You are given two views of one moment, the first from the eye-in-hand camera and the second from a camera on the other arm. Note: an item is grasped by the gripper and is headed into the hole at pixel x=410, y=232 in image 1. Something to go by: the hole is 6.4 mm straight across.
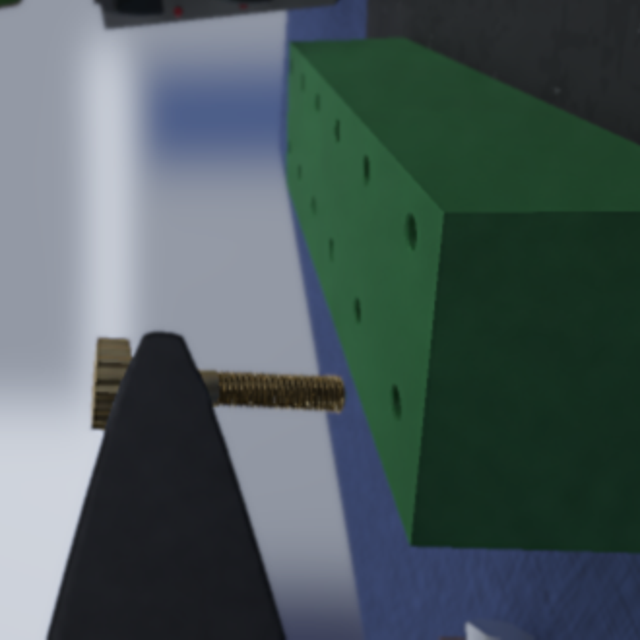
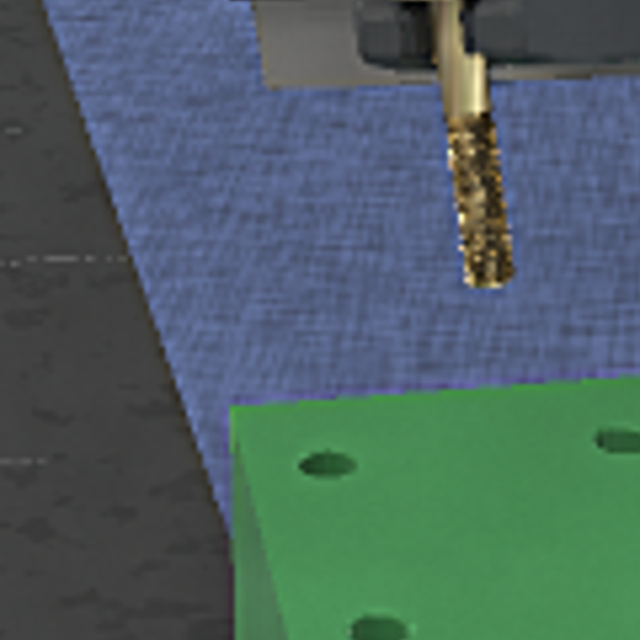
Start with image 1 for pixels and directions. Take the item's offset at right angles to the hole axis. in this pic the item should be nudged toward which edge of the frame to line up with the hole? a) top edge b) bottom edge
a
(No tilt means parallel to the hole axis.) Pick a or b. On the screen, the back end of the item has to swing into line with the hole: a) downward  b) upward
a
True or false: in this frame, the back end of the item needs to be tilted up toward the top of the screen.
False
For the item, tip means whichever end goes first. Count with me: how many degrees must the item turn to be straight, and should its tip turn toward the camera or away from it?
11 degrees, toward the camera.
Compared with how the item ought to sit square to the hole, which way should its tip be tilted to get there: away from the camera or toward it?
Toward it
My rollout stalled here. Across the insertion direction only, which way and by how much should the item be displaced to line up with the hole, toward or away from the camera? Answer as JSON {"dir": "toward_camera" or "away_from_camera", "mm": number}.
{"dir": "away_from_camera", "mm": 2.9}
